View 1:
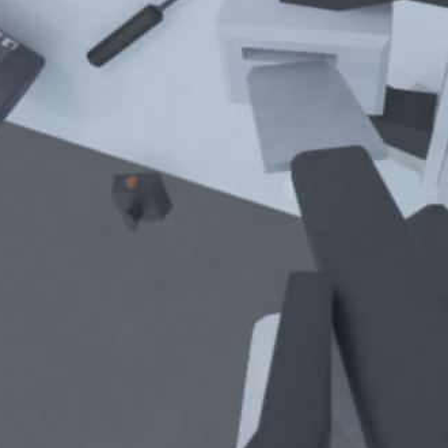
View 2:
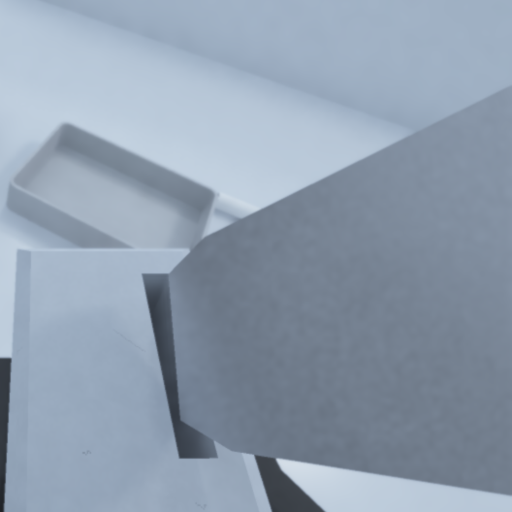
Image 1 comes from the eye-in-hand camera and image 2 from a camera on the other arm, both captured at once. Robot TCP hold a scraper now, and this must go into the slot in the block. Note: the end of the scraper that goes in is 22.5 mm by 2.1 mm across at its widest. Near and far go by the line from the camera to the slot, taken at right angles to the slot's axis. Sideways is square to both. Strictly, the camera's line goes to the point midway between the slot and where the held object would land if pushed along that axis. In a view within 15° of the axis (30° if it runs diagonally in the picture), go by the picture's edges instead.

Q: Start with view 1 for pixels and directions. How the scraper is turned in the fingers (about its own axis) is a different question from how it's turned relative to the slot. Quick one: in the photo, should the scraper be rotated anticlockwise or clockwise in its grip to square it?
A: It should be rotated clockwise in its grip.
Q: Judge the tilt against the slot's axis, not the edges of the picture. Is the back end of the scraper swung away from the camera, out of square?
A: No
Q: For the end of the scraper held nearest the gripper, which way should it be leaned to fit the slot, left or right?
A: left
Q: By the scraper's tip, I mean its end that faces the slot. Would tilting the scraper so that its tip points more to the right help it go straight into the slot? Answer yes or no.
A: yes
